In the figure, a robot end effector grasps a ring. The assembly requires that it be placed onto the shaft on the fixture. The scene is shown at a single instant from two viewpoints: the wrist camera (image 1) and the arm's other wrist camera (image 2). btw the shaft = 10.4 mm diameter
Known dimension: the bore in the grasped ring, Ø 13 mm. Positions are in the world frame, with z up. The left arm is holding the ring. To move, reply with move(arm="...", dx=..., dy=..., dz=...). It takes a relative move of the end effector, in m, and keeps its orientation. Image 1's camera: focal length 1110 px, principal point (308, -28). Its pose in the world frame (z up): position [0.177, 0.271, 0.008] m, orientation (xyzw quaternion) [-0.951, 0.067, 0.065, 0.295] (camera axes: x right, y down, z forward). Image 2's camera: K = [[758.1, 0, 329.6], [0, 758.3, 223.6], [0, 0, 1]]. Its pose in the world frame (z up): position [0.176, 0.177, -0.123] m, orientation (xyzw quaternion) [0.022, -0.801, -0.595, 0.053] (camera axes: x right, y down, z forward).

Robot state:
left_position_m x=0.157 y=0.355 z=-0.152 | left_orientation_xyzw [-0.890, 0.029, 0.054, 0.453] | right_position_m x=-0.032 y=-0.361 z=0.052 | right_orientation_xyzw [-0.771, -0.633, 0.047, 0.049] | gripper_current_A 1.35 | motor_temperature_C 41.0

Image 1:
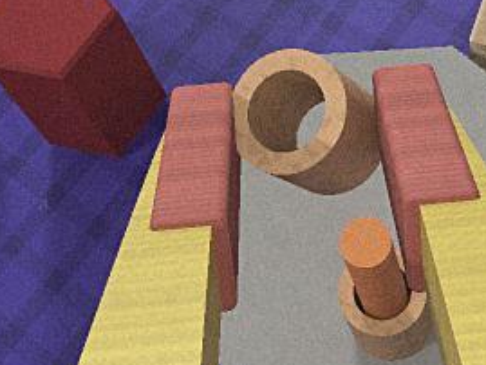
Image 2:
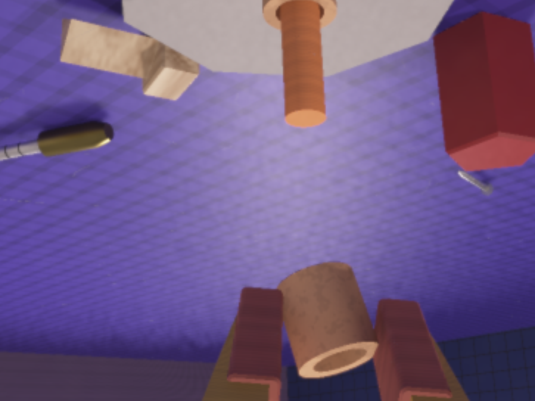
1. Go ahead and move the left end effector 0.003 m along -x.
move(arm="left", dx=-0.003, dy=0.000, dz=0.000)
